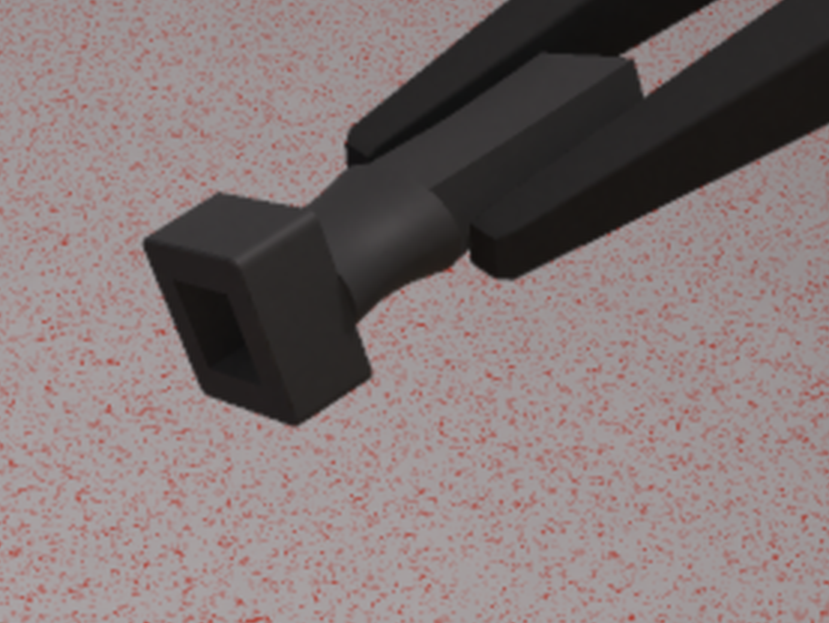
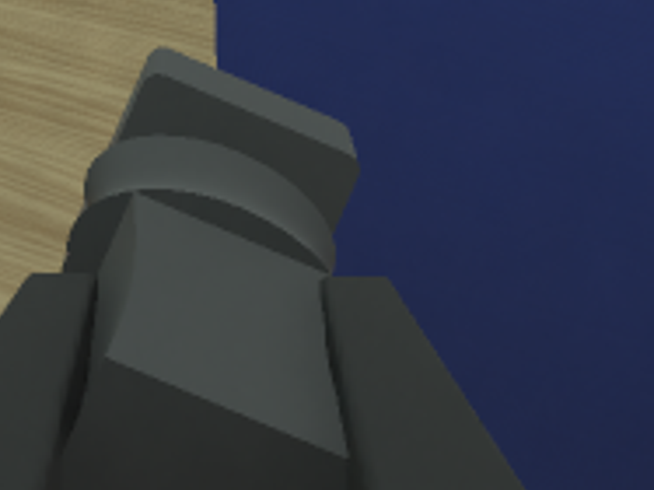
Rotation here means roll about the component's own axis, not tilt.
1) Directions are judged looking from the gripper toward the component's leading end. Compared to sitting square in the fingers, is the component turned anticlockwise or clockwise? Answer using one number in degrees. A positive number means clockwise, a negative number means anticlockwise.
23
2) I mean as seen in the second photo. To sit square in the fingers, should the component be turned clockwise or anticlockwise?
anticlockwise
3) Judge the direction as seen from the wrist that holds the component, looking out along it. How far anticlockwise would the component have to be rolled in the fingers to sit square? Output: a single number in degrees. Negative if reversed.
23
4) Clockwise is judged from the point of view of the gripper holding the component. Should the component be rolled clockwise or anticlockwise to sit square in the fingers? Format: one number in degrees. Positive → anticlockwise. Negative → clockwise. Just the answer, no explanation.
23
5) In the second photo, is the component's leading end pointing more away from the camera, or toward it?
away
